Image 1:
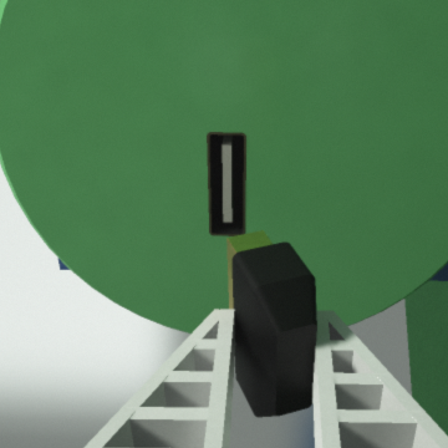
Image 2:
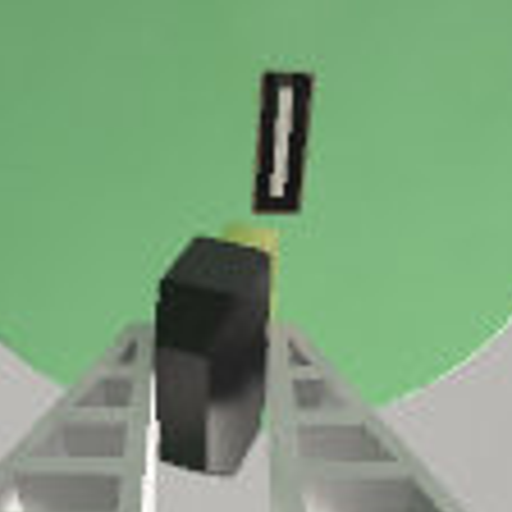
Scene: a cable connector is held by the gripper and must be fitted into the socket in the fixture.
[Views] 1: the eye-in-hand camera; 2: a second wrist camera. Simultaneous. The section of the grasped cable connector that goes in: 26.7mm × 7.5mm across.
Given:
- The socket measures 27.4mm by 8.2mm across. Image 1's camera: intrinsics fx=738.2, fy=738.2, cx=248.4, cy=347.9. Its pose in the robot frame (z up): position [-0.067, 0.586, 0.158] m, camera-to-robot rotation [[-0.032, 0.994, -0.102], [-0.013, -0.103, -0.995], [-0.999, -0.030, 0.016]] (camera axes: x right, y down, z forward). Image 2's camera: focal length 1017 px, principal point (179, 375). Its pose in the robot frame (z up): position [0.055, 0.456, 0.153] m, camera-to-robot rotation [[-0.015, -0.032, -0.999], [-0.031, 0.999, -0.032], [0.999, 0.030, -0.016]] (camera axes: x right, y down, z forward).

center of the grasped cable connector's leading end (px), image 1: (245, 289)
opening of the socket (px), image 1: (227, 186)
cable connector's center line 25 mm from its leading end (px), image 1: (293, 369)
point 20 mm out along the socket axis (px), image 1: (222, 230)
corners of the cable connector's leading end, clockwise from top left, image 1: (226, 237), (263, 229), (263, 335), (230, 343)
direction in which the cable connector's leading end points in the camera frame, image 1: [-0.34, -0.62, 0.70]
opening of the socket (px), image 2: (282, 146)
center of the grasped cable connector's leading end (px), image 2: (251, 302)
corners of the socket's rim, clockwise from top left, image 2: (264, 73), (312, 74), (298, 212), (254, 211)
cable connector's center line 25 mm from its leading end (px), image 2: (183, 408)
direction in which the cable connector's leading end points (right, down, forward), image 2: [0.40, -0.60, 0.69]
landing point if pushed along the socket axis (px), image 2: (246, 153)
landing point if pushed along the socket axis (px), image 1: (252, 181)

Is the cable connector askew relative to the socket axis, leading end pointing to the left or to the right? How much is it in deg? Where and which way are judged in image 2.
right, 22°

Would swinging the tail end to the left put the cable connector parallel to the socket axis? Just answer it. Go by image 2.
no

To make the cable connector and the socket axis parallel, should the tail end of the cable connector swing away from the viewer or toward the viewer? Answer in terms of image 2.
away

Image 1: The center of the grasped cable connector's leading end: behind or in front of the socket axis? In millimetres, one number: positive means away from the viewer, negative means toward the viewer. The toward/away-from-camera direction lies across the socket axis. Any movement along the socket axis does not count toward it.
-2.0
